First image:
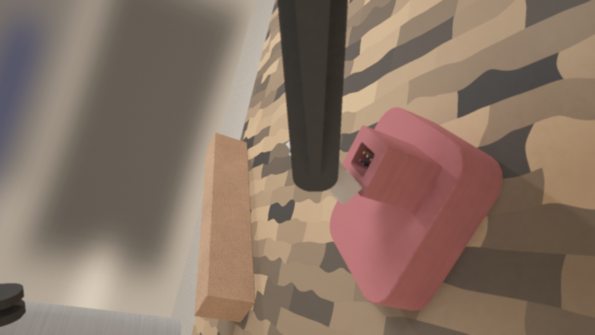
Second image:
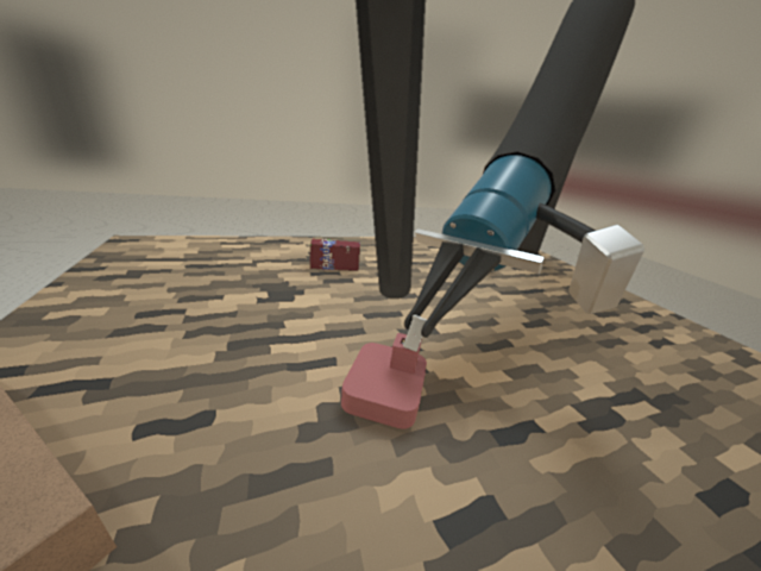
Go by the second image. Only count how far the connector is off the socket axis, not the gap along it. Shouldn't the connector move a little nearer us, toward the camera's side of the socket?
No
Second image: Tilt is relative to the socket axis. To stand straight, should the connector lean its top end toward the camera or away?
toward
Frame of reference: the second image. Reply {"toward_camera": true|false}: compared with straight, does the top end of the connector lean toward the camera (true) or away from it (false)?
{"toward_camera": false}
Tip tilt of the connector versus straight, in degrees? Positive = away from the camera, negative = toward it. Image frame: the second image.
-26°
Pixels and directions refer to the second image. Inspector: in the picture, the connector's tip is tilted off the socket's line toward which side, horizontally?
Left
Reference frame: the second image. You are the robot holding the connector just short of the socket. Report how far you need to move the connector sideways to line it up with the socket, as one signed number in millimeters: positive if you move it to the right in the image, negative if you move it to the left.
-3 mm
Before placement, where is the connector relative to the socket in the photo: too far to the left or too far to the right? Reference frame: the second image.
It's too far to the right.
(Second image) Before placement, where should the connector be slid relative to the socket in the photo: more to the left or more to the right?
It should be slid more to the left.
